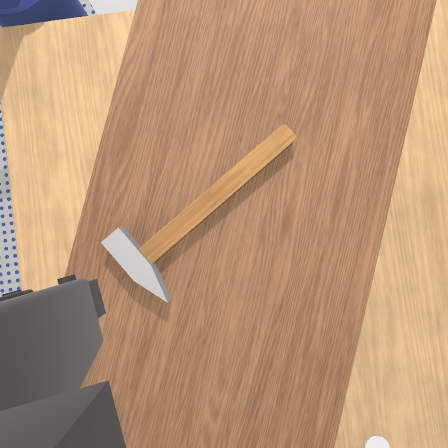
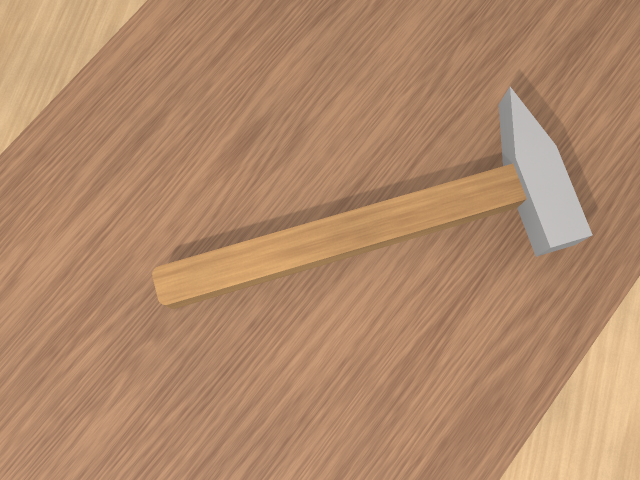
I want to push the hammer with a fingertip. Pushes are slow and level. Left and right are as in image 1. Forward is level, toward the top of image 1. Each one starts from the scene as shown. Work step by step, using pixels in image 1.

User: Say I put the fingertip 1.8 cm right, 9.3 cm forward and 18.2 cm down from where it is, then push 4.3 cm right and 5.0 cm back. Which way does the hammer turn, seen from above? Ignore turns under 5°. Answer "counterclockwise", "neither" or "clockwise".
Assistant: Center of mass: (146, 252)
Path: (182, 169) to (226, 219)
Looking along the push, its line passes 8.0 cm left of the center of mass.
Pushing on the left turns it clockwise.
Answer: clockwise

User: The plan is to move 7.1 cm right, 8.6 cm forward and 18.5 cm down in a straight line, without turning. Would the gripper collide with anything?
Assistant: Path of the gripper's tip: (85, 300) to (236, 176)
Height above the table: 19.4 cm to 0.9 cm
After 20.8 cm, a finger hits the hammer at (239, 169).
Answer: Yes.

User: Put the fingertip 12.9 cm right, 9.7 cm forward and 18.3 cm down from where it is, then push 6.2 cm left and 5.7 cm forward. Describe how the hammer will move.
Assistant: Center of mass: (146, 252)
Path: (295, 165) to (232, 108)
Looking along the push, its line passes 16.1 cm right of the center of mass.
Pushing on the right turns it counterclockwise.
Answer: It slides, and turns counterclockwise by about 25° (seen from above).

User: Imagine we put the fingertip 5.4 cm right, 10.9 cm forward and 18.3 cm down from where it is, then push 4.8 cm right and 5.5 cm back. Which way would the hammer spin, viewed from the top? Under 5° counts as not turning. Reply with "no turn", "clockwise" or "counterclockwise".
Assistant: Center of mass: (146, 252)
Path: (220, 153) to (268, 208)
Looking along the push, its line passes 11.8 cm left of the center of mass.
Pushing on the left turns it clockwise.
Answer: clockwise

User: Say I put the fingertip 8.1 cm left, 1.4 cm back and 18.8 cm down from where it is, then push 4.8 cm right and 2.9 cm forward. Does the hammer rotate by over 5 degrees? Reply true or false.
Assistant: Center of mass: (146, 252)
Path: (82, 278) to (131, 249)
Looking along the push, its line passes 1.1 cm left of the center of mass.
Pushing on the left turns it clockwise.
Answer: true
